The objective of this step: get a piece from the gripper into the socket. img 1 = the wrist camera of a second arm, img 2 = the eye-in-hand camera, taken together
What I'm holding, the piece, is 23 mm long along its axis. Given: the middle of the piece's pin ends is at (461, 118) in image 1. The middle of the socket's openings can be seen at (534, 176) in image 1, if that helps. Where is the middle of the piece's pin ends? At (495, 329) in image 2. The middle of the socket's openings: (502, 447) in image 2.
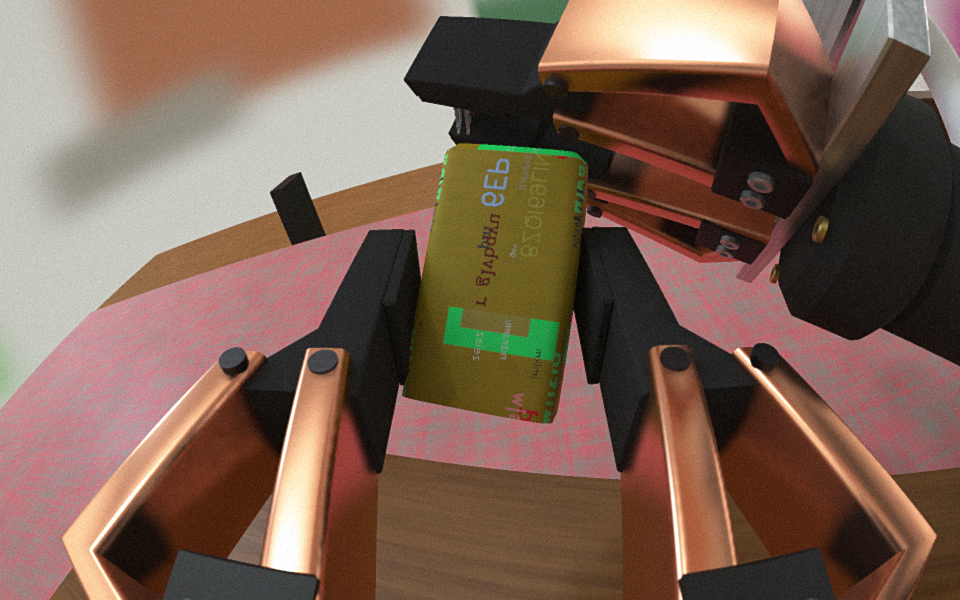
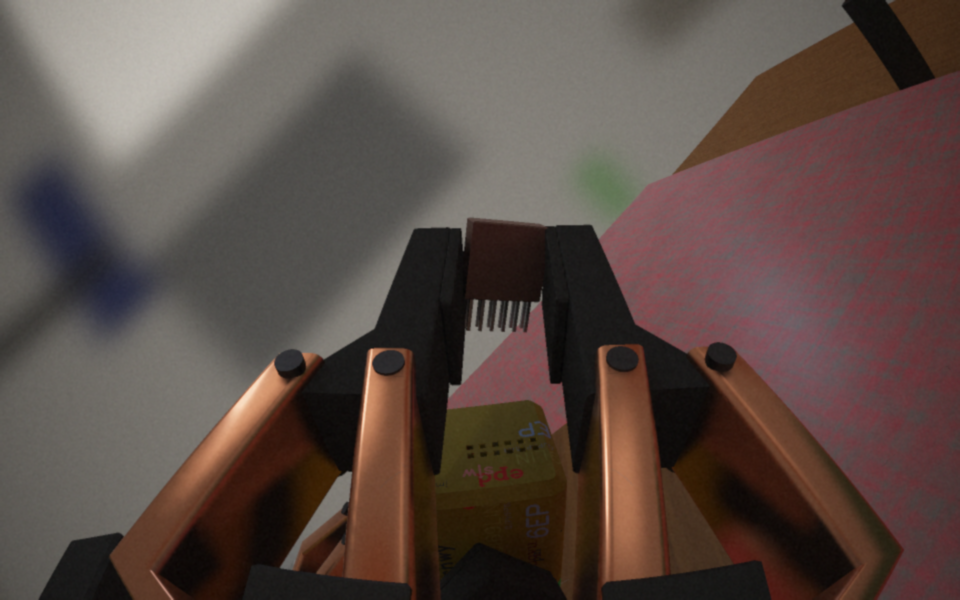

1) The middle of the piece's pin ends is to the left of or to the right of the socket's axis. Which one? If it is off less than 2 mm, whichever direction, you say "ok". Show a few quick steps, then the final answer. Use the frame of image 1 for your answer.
Tip at (461, 118), socket at (534, 176)
Gap along the axis ≈ 15.4 mm
Pushed straight in, it lands at (450, 173)
Its miss has a component of 83.2 px to the left
Scale that way ≈ 4.19 px/mm
Offset = 83.2 / 4.19 = 19.9 mm
=> left
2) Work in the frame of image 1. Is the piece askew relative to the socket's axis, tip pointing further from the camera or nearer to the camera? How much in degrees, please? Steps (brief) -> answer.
Tip at (461, 118)
10 mm back along its center line: (465, 91)
If it were straight, that would be at (467, 86)
The difference has a component of 4.1 px further from the camera
At about 1.86 px/mm, that's 4.1 / 1.86 = 2.2 mm
Its rear end leans asin(2.2 / 10) = 13° that way, so its tip points nearer to the camera
=> nearer, 13°
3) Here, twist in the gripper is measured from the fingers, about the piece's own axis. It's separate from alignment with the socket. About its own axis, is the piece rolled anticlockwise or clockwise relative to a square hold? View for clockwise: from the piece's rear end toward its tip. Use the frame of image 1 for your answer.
anticlockwise
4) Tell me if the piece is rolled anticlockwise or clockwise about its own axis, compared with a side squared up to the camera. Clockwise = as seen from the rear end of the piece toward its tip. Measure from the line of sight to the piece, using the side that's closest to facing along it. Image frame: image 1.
clockwise
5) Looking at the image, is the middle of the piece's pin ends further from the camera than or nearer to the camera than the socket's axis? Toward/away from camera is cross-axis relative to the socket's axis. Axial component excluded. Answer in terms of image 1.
further
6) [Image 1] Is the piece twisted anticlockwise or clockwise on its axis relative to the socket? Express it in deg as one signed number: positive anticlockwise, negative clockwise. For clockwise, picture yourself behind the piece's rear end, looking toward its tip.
8
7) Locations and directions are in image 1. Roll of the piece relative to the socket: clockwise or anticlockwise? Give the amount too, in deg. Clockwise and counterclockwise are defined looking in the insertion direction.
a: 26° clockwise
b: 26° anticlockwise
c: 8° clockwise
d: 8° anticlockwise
d
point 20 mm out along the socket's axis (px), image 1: (544, 103)
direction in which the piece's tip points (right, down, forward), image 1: [-0.08, 0.95, -0.31]
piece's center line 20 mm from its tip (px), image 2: (506, 238)
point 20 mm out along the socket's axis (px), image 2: (496, 361)
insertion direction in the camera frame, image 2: [0.08, 0.91, 0.40]
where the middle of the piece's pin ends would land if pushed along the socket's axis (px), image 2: (499, 387)
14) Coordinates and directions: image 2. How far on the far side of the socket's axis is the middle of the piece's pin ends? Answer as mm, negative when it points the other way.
21.1
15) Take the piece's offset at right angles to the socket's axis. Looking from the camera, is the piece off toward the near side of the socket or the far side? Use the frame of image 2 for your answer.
Far side
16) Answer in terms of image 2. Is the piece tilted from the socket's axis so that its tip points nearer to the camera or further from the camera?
nearer
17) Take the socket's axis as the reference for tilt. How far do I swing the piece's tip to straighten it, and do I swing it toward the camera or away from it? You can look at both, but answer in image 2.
8°, away from the camera
